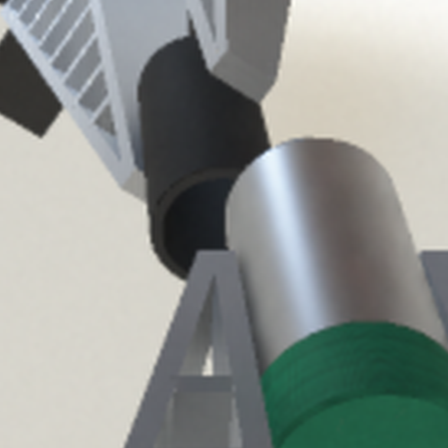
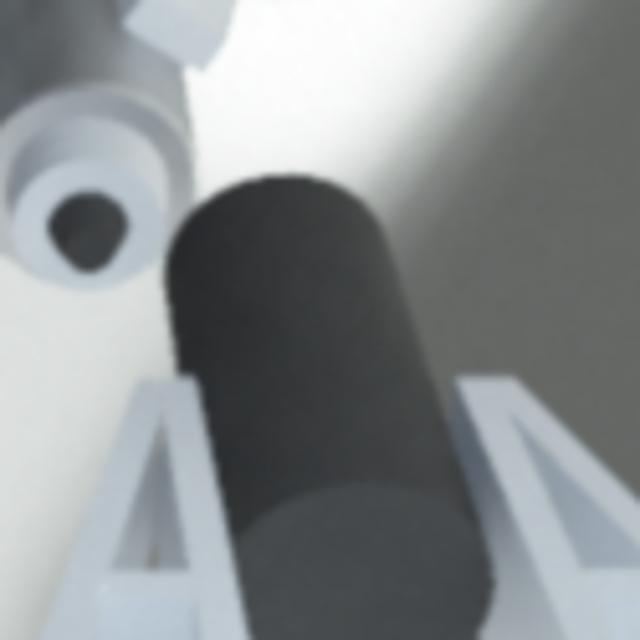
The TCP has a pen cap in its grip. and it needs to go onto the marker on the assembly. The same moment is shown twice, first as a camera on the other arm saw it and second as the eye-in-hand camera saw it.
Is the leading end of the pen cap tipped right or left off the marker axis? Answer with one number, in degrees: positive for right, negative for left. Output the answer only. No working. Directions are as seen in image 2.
-1

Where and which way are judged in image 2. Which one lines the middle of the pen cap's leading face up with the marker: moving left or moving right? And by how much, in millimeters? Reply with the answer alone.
16.1 mm left

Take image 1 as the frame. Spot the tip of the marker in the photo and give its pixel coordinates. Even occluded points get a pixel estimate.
[299, 165]

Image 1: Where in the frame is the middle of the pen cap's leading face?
[219, 229]

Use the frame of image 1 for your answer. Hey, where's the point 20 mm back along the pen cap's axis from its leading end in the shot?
[208, 164]

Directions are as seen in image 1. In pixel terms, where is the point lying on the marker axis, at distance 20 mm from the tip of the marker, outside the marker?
[282, 98]

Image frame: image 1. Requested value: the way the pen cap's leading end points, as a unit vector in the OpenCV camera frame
[-0.01, 0.55, -0.83]

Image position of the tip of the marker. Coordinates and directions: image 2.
[89, 252]

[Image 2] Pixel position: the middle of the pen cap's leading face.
[275, 270]

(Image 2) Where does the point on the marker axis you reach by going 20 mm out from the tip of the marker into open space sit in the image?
[94, 369]

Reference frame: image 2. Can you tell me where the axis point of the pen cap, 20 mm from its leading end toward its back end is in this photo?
[304, 393]

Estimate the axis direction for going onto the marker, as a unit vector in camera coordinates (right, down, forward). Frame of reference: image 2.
[0.03, -0.57, 0.82]

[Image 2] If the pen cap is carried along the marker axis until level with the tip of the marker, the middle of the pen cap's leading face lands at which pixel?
[270, 245]

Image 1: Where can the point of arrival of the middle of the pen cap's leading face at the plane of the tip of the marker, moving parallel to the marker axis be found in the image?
[221, 247]

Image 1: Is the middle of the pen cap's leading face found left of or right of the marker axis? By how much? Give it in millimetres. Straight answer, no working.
12.4 mm left
